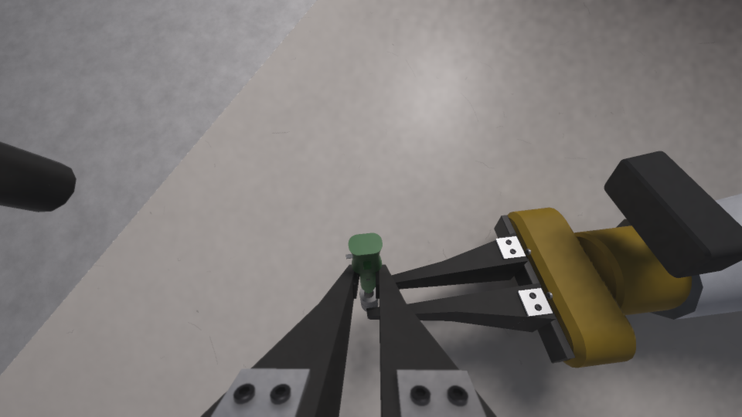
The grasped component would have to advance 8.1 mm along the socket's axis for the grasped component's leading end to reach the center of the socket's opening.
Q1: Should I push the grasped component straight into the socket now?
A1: Yes. It's lined up and straight, so push it straight in.
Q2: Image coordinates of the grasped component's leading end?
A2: x=368, y=289
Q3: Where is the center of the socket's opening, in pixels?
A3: x=368, y=293
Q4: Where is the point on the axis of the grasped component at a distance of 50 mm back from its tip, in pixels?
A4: x=366, y=256
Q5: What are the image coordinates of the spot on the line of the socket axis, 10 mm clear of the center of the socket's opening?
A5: x=368, y=288
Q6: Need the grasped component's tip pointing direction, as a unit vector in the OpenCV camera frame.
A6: [0.02, 0.59, 0.81]
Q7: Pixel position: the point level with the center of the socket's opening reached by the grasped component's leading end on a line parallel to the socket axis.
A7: x=368, y=293
